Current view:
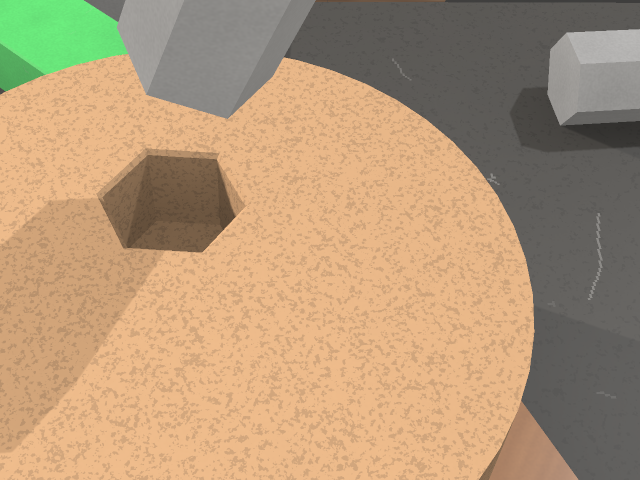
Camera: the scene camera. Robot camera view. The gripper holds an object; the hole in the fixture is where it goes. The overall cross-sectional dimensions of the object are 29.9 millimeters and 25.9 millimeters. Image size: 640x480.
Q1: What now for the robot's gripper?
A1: Tilt the object's upper end 18.1° left and 11.5° to the far side, pivoting on its tip. Move the object 6.9 mm left and 2.4 mm to the near side. Then slide it straight in.
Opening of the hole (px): (173, 198)
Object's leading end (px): (196, 52)
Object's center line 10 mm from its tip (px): (212, 17)
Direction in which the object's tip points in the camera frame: [-0.38, 0.47, 0.80]
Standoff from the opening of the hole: 37.1 mm
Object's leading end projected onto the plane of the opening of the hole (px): (205, 187)
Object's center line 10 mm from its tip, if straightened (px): (193, 8)
